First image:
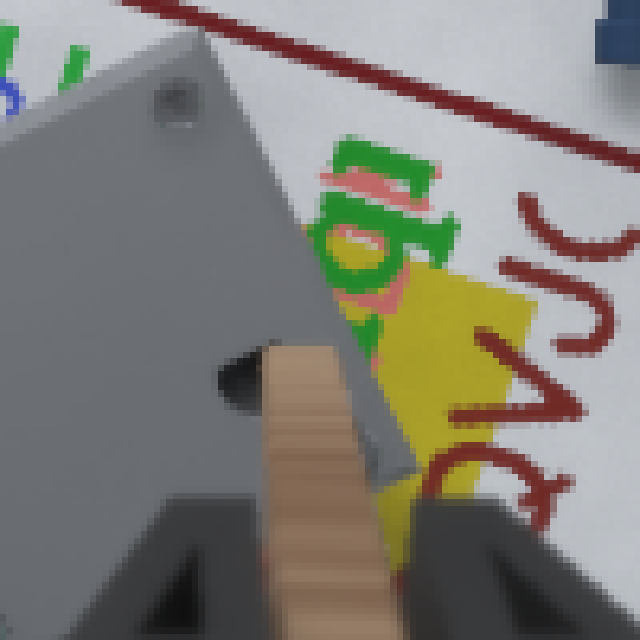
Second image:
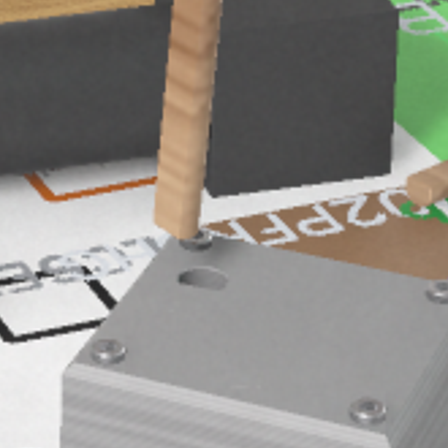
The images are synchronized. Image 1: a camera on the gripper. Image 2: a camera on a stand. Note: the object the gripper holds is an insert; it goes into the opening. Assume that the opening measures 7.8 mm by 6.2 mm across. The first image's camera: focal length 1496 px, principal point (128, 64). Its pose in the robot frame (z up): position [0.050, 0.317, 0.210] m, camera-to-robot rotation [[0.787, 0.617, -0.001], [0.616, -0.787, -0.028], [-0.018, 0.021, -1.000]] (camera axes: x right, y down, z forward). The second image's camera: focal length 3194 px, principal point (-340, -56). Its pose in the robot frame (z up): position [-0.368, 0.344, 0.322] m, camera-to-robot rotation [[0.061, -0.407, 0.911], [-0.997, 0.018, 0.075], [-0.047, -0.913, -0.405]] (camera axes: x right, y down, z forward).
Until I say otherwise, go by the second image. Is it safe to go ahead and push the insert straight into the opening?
No. Swing the insert's rear end 4° left, pivoting on its tip. Turn it 27° counterclockwise, as seen from its rear end. Move the insert 4.5 mm right and 0.6 mm toward the camera. Then guide it straight in.
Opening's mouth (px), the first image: (255, 376)
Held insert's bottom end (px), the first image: (300, 367)
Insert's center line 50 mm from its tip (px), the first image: (330, 582)
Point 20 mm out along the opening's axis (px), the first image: (271, 430)
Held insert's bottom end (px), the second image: (175, 229)
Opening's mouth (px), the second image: (202, 279)
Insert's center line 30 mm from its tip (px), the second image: (191, 61)
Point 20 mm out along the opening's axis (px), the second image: (205, 168)
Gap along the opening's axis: 8.6 mm
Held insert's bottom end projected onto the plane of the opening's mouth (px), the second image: (174, 276)
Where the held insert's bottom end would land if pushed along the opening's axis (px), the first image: (292, 348)
